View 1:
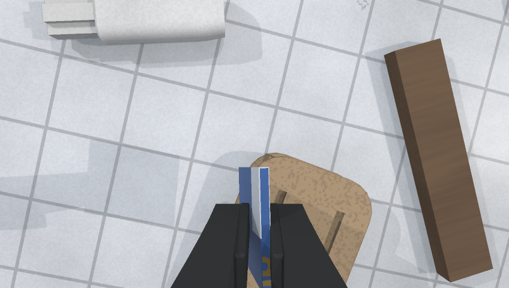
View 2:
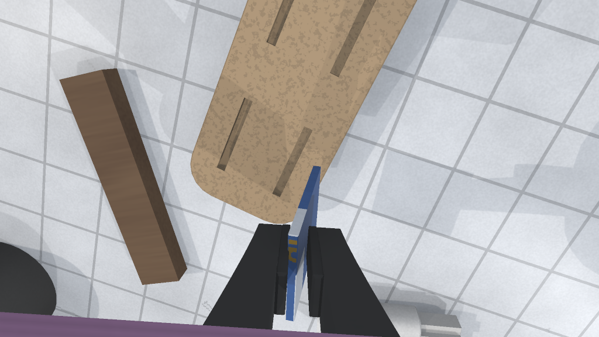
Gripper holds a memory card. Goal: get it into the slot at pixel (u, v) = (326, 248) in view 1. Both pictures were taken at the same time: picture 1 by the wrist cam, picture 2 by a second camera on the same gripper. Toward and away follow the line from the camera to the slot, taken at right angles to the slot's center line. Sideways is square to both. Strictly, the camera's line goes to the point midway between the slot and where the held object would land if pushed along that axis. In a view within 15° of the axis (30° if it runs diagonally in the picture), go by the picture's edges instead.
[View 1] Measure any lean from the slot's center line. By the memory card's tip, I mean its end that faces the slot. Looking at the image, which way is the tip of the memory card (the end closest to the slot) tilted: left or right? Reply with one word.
left
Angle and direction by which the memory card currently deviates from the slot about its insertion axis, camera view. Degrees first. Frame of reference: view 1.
21° counterclockwise
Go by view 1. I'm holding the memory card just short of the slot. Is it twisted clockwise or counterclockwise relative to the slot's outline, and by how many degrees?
Counterclockwise, 21 degrees.
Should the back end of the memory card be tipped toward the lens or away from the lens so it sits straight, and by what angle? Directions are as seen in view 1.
Away from the lens, 4°
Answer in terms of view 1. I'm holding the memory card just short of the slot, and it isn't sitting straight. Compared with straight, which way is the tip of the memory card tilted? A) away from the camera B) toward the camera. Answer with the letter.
A
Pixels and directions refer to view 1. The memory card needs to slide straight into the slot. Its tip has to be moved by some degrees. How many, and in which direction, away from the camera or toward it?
4 degrees, toward the camera.
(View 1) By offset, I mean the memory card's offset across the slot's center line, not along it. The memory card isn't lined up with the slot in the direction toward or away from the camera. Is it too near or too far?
Too near
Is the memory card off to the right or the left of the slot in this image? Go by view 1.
The left
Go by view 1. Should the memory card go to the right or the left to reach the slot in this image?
The right
